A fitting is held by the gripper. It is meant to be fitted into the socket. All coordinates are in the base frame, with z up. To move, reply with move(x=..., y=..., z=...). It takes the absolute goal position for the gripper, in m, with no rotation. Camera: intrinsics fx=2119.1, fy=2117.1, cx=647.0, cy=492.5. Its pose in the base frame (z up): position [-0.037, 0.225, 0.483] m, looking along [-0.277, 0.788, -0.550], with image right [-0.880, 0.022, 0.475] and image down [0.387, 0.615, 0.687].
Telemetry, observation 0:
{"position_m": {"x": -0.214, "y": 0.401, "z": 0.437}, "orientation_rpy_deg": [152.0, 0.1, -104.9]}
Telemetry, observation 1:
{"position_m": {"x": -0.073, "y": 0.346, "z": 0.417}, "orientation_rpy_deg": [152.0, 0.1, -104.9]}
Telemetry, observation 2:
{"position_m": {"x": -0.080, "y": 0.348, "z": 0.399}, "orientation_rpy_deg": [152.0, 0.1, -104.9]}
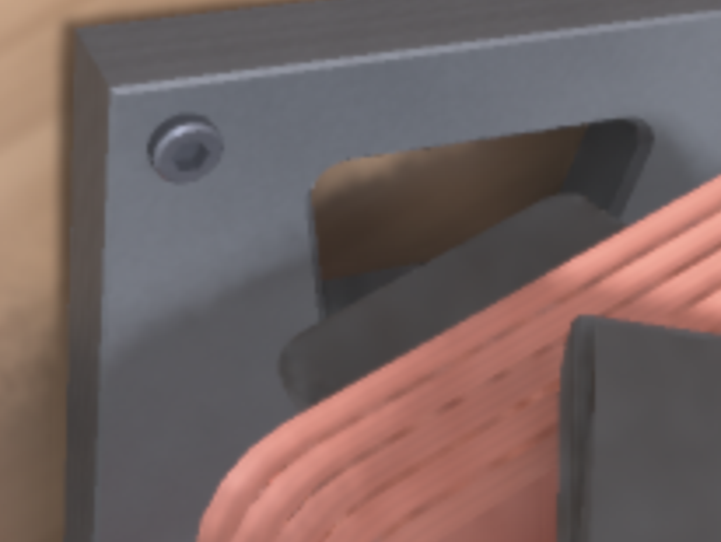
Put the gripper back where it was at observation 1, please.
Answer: move(x=-0.073, y=0.346, z=0.417)
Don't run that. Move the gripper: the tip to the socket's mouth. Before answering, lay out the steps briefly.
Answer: Now at {"x": -0.080, "y": 0.348, "z": 0.399}
Move by {"x": -0.009, "y": 0.003, "z": -0.013}
x: -0.080 - 0.009 = -0.089
y: 0.348 + 0.003 = 0.351
z: 0.399 - 0.013 = 0.386
So: move(x=-0.089, y=0.351, z=0.386)
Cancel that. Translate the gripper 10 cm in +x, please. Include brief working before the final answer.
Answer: Now at {"x": -0.080, "y": 0.348, "z": 0.399}
Move by {"x": 0.100, "y": 0.000, "z": 0.000}
x: -0.080 + 0.100 = 0.020
y: 0.348 + 0.000 = 0.348
z: 0.399 + 0.000 = 0.399
So: move(x=0.020, y=0.348, z=0.399)
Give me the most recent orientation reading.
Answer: [152.0, 0.1, -104.9]
